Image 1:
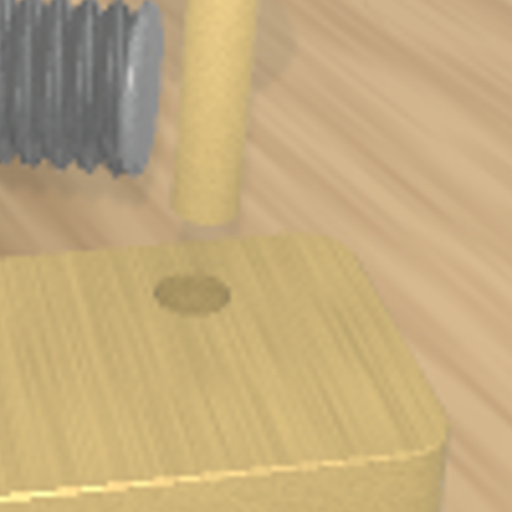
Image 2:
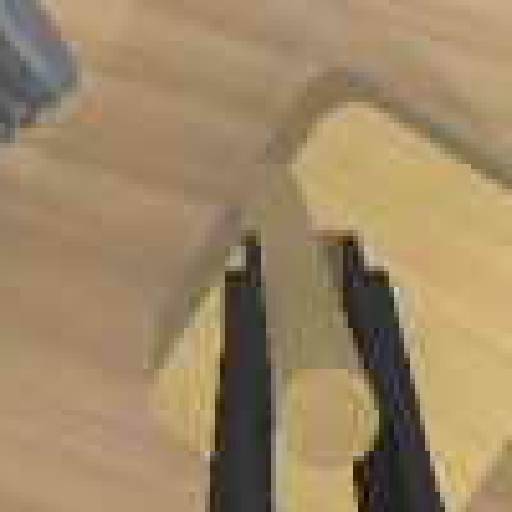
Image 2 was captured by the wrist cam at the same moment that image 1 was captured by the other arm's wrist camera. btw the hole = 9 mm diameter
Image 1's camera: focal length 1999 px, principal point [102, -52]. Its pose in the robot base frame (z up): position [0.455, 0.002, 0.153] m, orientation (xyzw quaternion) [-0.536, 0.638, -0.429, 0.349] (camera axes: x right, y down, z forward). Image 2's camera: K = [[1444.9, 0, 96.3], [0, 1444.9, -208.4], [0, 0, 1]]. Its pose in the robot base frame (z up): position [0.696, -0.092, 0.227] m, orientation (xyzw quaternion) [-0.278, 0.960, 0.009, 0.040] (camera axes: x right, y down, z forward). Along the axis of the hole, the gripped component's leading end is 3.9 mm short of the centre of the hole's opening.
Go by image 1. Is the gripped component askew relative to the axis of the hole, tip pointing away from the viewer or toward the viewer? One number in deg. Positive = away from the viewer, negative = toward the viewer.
0

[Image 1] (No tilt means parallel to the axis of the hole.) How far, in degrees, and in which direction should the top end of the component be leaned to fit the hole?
2° to the left

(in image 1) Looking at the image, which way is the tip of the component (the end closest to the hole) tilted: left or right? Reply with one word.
left

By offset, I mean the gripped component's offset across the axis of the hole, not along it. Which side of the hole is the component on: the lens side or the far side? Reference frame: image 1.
the far side

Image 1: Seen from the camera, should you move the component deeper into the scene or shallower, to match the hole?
Shallower

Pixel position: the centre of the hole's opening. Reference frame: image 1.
[192, 293]

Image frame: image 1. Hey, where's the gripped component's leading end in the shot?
[205, 207]

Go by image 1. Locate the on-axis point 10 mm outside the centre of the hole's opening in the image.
[195, 219]

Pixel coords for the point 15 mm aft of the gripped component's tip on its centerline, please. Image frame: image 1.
[214, 97]

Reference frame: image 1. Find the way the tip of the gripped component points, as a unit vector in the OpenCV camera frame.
[-0.05, 0.92, 0.38]

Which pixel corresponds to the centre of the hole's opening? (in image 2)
[329, 263]

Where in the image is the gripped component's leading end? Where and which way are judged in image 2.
[269, 193]

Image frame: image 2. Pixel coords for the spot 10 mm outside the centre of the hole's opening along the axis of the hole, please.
[336, 287]

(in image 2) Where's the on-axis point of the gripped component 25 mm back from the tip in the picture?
[282, 244]

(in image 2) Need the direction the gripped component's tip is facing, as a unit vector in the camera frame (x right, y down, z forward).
[0.06, 0.04, 1.00]

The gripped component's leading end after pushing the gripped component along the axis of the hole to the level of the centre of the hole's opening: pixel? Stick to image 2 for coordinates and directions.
[268, 185]

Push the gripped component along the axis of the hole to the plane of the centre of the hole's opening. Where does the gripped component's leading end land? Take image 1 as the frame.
[204, 235]
